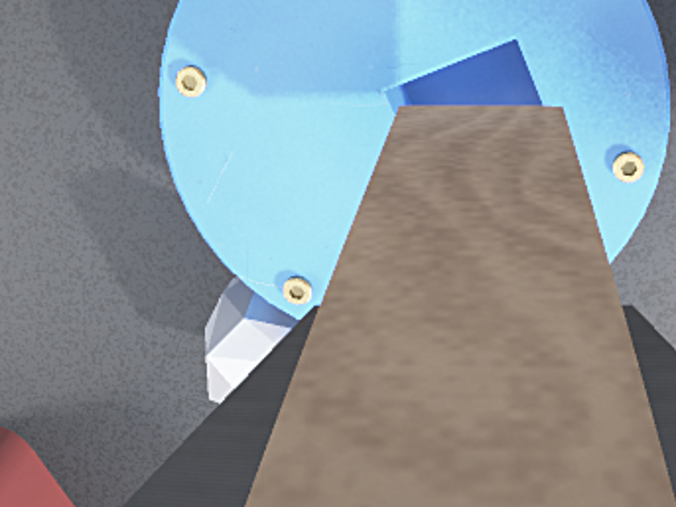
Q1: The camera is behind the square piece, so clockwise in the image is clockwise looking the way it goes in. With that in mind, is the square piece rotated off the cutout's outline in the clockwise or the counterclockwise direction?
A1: It's rotated off in the clockwise direction.

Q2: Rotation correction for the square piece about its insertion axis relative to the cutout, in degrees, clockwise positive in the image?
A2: -22

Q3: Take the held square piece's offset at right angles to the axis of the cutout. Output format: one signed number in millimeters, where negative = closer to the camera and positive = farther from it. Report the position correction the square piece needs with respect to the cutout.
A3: -2.4

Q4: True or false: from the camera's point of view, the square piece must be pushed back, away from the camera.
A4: False

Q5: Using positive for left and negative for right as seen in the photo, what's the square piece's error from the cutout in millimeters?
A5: -0.8 mm

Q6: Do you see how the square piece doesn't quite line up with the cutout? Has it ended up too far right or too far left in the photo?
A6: It's ended up too far right.

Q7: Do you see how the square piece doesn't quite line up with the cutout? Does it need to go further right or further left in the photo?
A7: It needs to go further left.
